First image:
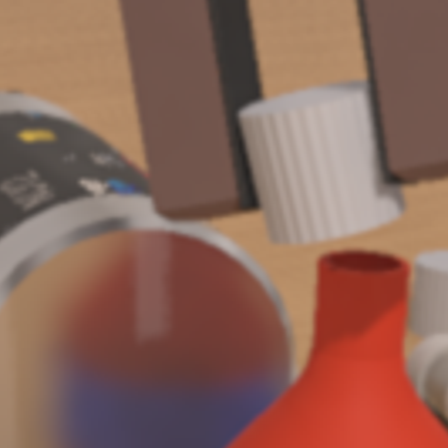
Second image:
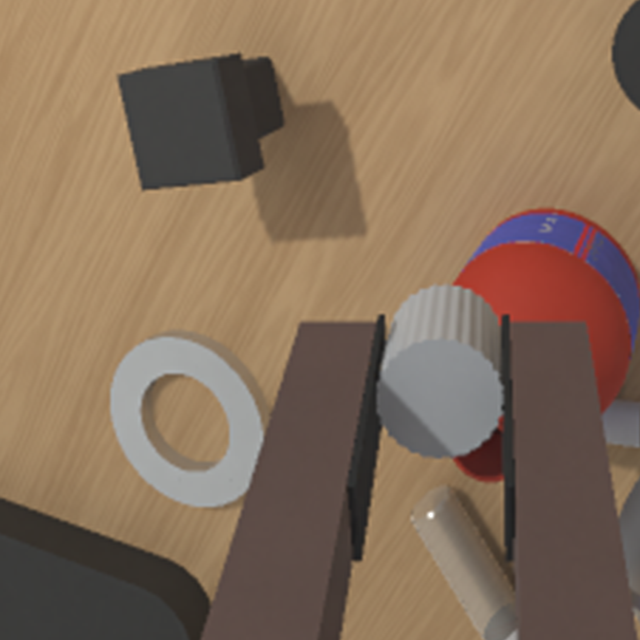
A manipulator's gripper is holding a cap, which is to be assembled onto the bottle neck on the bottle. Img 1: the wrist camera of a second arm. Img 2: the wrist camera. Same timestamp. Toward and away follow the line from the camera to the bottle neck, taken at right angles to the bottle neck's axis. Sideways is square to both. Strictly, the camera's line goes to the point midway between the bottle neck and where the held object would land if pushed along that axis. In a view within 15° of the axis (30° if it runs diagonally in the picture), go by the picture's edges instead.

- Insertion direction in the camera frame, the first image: [-0.07, 0.91, 0.41]
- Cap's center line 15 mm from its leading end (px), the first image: (314, 122)
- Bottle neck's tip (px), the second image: (482, 448)

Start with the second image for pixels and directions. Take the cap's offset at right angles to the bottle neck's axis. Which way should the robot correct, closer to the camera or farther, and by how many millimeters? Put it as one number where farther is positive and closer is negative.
+26.7 mm

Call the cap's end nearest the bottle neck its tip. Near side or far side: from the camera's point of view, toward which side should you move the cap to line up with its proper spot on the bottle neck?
Far side

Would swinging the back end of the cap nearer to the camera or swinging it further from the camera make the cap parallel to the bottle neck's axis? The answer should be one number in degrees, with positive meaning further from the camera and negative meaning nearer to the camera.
8
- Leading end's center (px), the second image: (445, 337)
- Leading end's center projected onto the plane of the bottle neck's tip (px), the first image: (331, 314)
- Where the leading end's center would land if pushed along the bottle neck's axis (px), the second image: (469, 302)
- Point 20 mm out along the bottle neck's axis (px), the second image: (449, 520)
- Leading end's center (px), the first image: (337, 224)
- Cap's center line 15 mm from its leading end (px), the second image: (440, 385)
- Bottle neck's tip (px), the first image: (364, 261)
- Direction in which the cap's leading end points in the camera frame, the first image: [0.22, 0.91, 0.34]
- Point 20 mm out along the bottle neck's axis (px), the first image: (373, 139)
